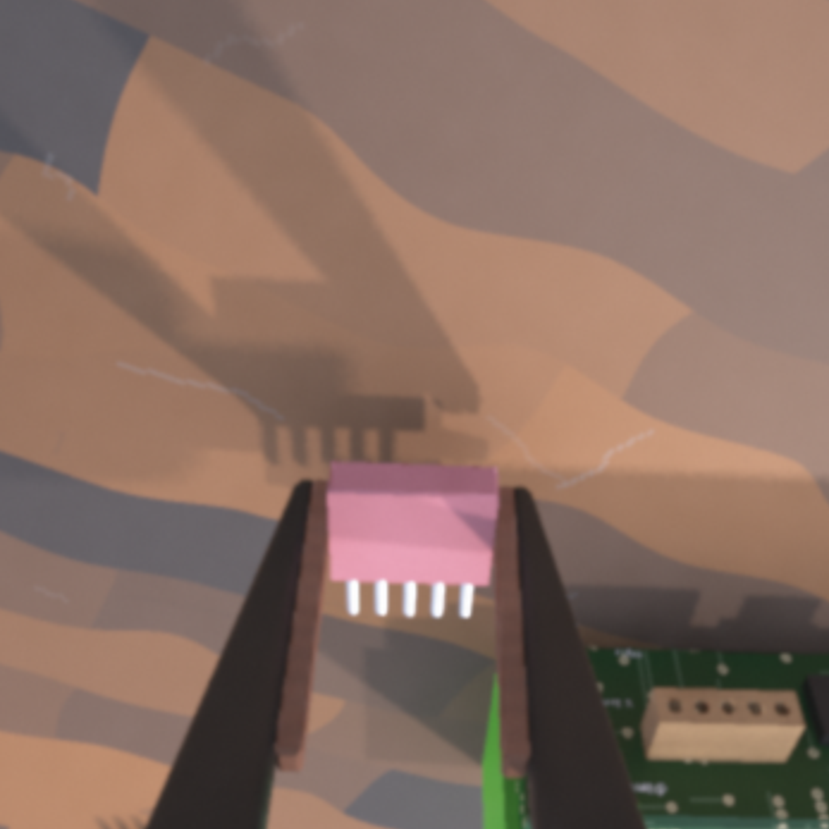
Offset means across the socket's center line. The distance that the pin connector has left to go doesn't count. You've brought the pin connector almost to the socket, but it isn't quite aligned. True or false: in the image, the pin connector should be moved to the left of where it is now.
False

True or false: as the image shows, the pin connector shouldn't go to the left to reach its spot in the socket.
True
